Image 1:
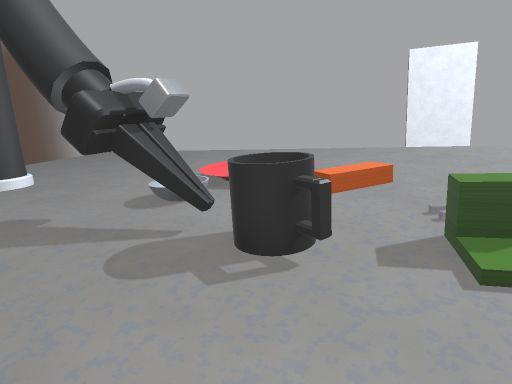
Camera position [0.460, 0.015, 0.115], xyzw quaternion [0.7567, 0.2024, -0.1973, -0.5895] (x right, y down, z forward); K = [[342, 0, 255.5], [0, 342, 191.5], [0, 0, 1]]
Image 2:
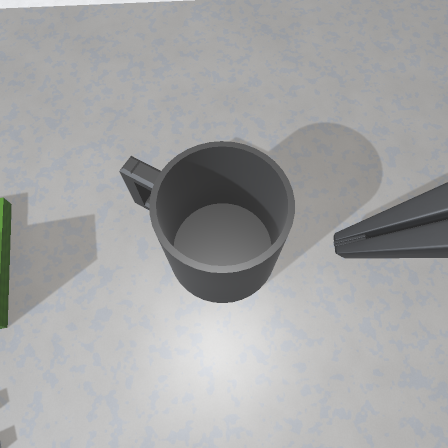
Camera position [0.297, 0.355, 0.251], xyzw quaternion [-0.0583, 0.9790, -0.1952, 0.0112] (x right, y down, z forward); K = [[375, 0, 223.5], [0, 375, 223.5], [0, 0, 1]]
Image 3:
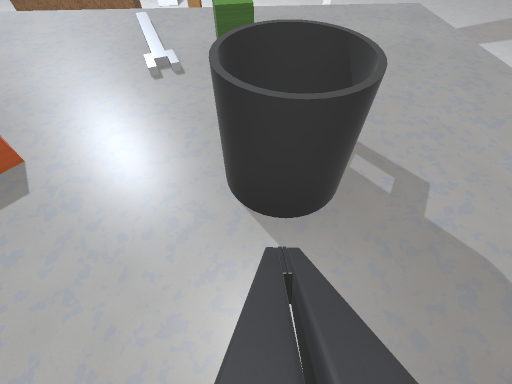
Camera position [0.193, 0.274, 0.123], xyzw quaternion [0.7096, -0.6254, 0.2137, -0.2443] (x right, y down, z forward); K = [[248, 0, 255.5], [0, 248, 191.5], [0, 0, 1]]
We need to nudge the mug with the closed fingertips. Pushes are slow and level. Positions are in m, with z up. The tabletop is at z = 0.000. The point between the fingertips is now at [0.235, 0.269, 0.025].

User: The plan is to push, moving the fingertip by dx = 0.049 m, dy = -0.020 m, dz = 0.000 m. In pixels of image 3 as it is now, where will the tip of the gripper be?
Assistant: [325, 177]

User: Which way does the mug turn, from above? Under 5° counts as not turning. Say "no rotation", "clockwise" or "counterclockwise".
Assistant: counterclockwise

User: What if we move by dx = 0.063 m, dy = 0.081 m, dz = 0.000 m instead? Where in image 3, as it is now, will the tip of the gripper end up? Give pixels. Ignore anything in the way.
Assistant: [153, 142]

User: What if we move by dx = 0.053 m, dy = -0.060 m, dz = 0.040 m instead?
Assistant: [449, 112]
